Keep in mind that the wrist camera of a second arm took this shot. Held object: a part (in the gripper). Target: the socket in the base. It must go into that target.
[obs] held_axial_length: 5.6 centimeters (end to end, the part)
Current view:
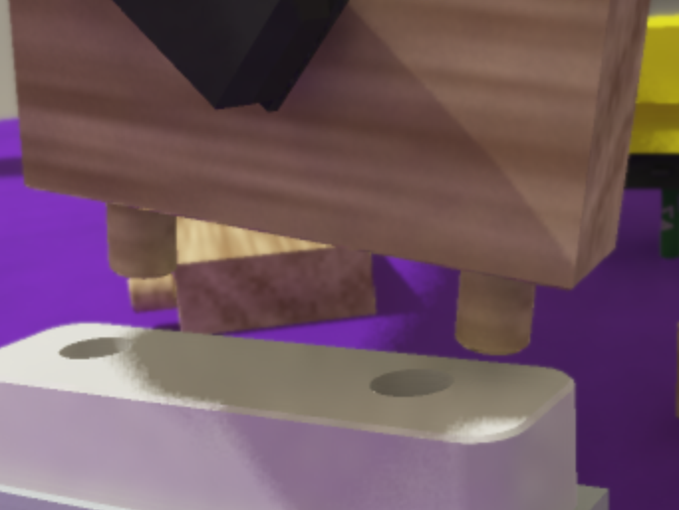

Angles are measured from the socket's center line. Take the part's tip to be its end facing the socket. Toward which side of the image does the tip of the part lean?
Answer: Left
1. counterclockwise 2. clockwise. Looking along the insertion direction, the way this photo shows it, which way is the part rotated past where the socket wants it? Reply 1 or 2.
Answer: 1
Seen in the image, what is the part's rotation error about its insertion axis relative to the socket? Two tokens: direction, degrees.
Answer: anticlockwise 5
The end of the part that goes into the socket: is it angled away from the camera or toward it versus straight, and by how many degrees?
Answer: Away from the camera, 5°
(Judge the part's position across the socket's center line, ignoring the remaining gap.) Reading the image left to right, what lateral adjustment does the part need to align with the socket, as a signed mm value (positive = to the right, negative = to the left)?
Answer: -8.8 mm
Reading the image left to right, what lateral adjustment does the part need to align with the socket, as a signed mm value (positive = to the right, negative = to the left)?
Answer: -8.8 mm
